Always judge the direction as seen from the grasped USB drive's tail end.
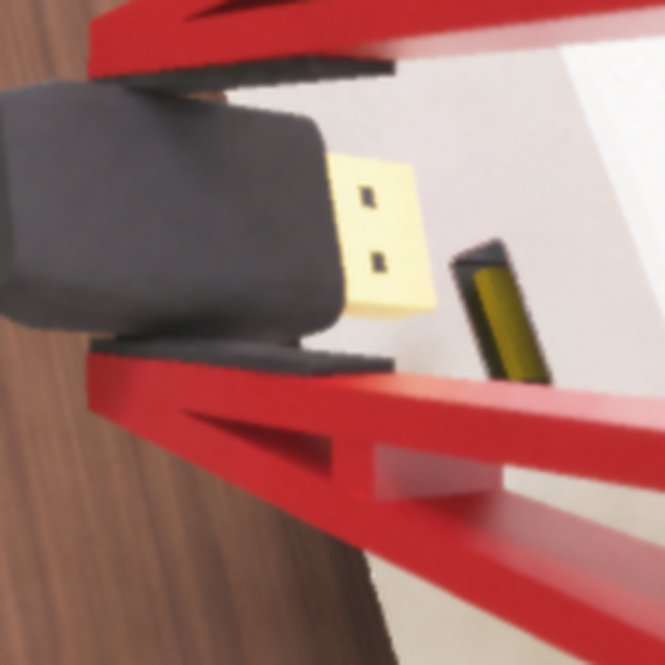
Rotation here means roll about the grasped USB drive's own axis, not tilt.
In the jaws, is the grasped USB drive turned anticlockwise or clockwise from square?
anticlockwise

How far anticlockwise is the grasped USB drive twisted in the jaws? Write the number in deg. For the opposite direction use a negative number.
16
